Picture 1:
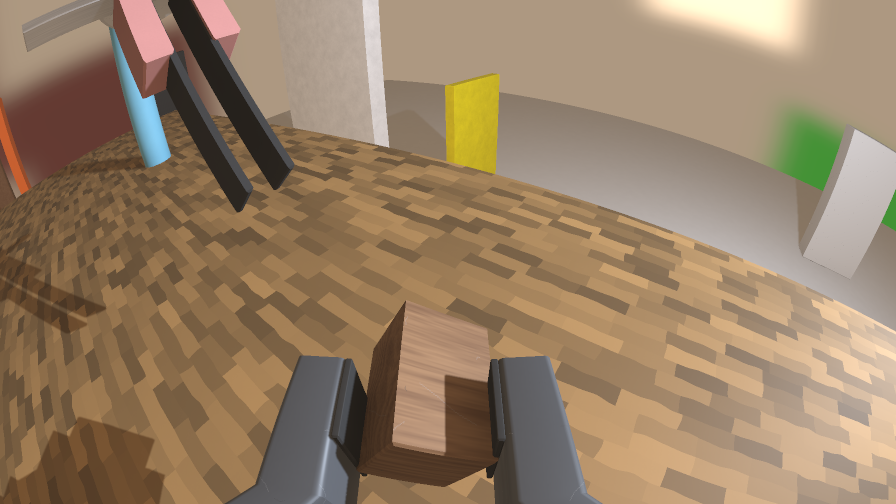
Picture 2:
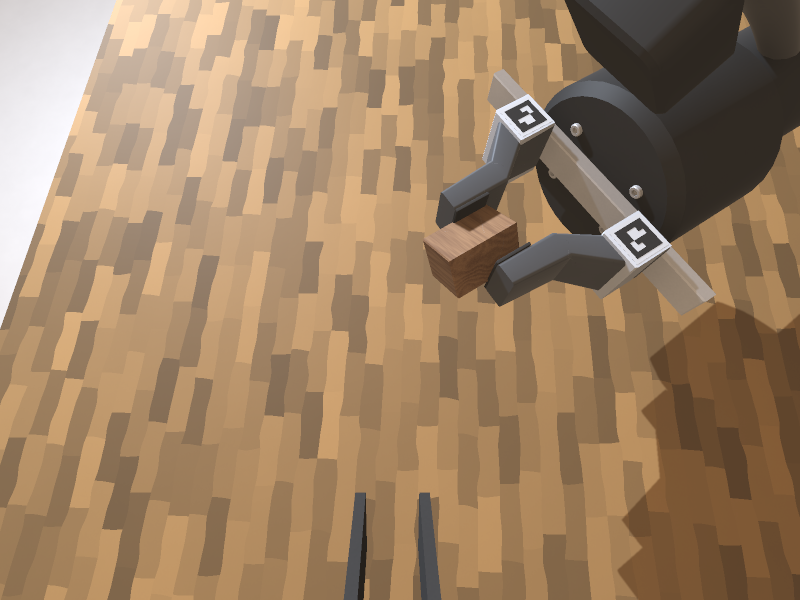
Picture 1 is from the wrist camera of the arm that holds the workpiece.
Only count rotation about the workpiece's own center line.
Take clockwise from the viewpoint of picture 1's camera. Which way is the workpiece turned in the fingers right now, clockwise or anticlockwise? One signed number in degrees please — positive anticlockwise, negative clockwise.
-29
